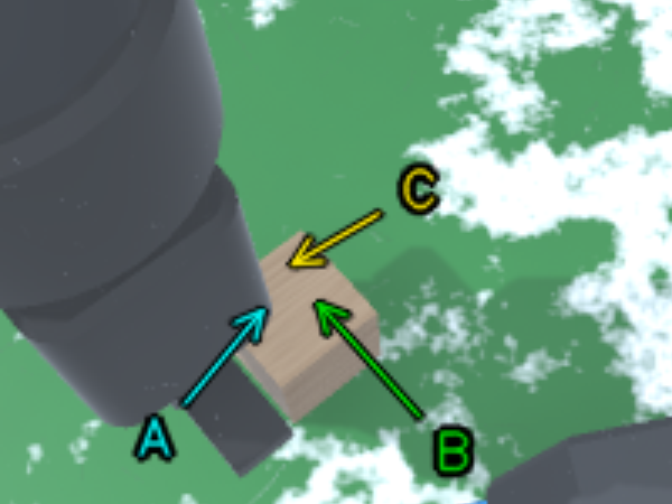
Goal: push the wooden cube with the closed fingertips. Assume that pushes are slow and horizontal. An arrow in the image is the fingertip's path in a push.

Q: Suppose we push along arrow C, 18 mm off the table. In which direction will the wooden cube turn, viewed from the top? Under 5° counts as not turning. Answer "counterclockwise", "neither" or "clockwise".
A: counterclockwise
